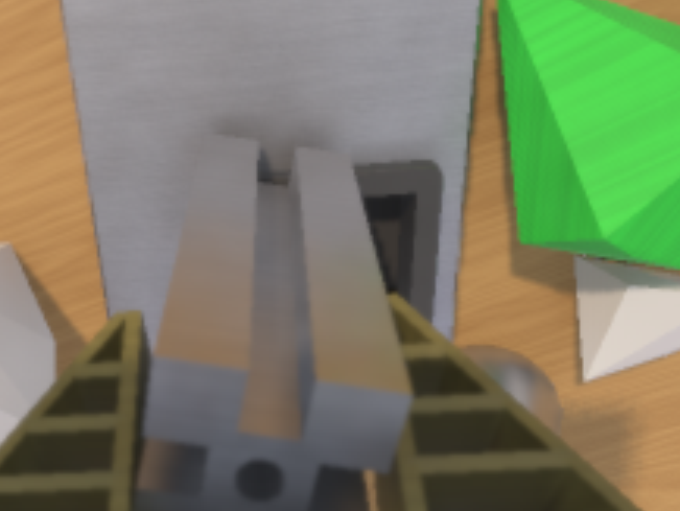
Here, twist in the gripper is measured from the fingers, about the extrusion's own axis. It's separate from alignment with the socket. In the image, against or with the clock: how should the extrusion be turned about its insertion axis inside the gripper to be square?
against the clock
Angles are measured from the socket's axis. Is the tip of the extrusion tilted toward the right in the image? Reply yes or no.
yes
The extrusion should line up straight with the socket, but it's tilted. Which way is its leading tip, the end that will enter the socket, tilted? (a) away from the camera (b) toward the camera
a
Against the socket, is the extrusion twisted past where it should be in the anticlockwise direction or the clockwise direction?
clockwise
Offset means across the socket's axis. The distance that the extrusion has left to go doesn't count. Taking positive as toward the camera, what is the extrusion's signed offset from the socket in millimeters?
+16 mm
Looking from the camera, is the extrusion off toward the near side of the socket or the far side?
Near side
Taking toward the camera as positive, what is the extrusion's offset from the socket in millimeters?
16 mm
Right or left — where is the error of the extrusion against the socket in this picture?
Left
